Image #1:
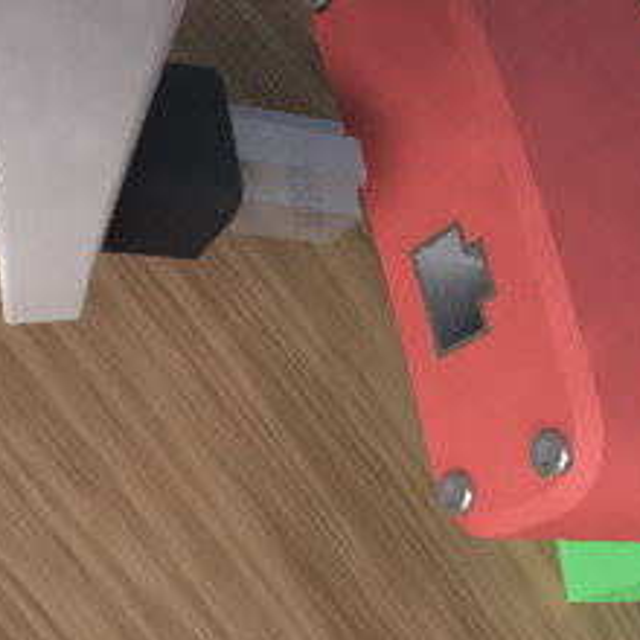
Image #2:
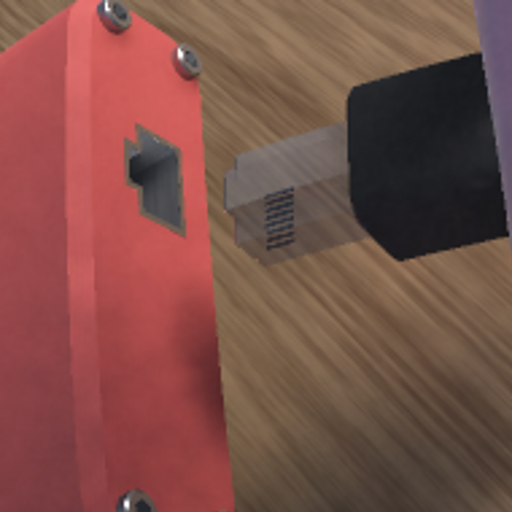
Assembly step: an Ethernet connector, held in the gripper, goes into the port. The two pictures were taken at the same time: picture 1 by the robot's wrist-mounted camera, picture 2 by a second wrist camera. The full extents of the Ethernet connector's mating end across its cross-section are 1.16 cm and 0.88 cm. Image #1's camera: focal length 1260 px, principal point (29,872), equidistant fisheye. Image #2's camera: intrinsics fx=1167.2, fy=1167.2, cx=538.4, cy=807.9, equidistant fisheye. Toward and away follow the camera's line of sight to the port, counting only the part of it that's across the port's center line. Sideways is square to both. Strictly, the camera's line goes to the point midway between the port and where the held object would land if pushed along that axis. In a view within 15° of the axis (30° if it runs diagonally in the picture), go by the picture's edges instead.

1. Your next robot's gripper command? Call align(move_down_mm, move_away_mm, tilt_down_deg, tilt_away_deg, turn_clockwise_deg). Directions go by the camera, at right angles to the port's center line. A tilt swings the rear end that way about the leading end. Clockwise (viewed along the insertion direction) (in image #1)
align(9.2, -5.7, -1, -9, -1)

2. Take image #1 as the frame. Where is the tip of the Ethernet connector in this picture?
(338,184)

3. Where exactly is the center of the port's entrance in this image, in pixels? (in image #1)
(449,289)

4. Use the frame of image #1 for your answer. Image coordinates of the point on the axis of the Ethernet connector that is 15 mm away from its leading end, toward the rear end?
(207,164)

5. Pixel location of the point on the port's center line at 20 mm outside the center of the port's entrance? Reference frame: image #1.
(302,267)

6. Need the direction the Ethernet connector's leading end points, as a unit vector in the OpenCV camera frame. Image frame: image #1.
[0.96, -0.08, 0.28]

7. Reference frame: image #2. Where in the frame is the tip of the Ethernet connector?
(248,211)

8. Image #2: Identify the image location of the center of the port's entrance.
(160,179)

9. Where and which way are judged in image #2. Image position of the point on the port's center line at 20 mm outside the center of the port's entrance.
(297,109)

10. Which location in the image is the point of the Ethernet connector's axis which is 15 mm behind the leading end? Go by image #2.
(372,175)

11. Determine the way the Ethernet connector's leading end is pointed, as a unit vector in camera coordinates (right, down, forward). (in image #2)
[-0.96, 0.08, 0.28]

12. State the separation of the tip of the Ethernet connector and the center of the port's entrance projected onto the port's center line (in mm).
12.4

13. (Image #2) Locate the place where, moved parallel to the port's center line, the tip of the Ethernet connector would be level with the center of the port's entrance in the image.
(162,254)

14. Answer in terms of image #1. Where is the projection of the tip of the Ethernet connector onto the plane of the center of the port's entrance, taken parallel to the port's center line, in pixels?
(426,202)
